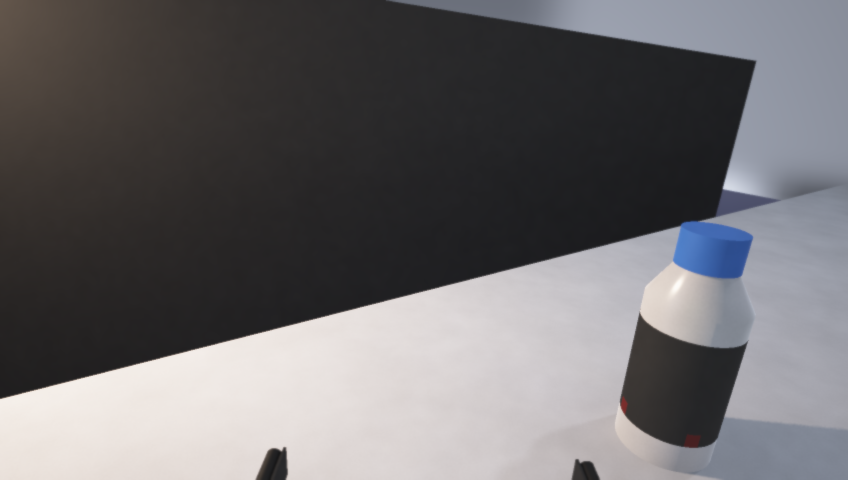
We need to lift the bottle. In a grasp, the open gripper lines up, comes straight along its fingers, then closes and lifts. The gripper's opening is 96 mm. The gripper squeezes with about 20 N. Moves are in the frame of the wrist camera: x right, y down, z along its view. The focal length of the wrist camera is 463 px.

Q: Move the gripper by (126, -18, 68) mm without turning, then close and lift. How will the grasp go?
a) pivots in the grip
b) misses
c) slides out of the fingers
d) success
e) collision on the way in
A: d

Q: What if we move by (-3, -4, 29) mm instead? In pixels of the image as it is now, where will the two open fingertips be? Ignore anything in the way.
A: (301, 414) and (542, 424)

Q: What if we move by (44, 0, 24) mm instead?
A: (419, 430) and (664, 440)

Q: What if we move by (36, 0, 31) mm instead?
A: (400, 424) and (638, 434)
